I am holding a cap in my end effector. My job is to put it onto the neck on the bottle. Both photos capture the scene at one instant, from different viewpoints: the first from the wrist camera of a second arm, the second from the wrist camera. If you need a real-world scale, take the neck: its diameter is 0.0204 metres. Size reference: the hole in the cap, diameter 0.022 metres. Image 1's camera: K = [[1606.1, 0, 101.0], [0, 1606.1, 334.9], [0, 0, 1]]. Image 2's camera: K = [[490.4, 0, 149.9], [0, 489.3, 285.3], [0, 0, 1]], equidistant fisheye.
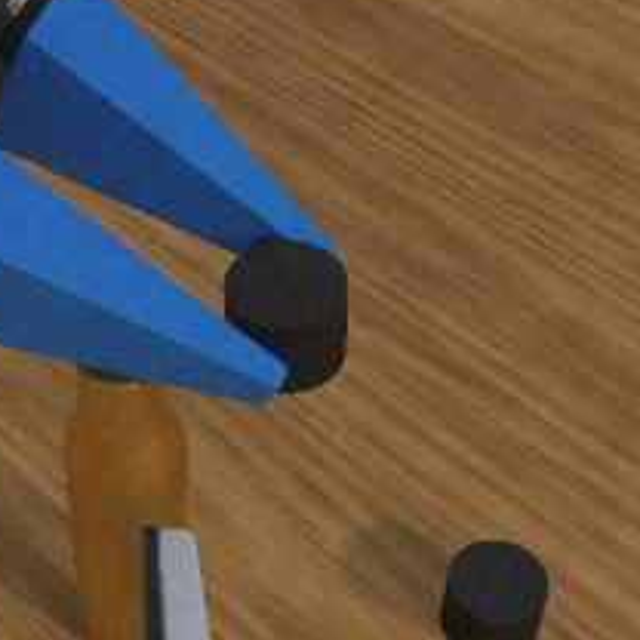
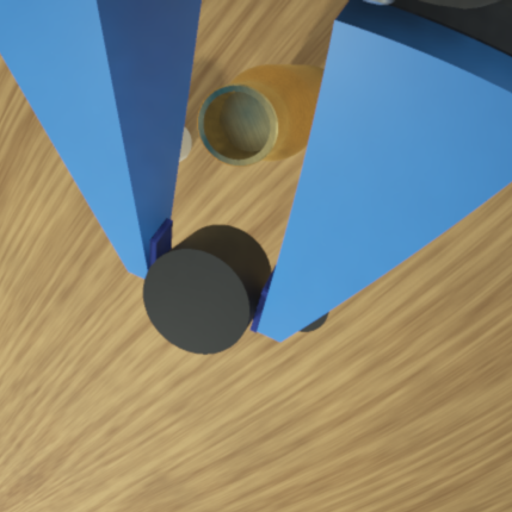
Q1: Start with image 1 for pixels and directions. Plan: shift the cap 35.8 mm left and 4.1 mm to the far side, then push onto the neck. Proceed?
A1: No. Tilt the cap's back end 3° right, pivoting on its leading end. Then make that move, and slide it straight on.
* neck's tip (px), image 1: (119, 352)
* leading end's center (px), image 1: (286, 349)
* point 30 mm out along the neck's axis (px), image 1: (113, 256)
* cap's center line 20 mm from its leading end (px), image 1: (285, 283)
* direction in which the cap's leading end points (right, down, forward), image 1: [0.10, 0.67, 0.74]
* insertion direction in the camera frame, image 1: [0.05, 0.66, 0.75]
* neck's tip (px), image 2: (236, 125)
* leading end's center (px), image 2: (223, 272)
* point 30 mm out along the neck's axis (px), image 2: (186, 146)
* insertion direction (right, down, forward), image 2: [0.46, -0.41, 0.79]
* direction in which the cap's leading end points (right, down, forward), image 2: [0.45, -0.37, 0.81]
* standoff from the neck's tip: 5.5 mm
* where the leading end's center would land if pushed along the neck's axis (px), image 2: (230, 263)
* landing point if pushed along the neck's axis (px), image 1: (285, 366)
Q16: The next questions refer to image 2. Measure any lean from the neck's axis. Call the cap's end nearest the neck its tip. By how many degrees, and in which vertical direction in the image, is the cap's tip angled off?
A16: 3° down
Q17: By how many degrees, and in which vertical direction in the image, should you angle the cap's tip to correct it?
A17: 3° up
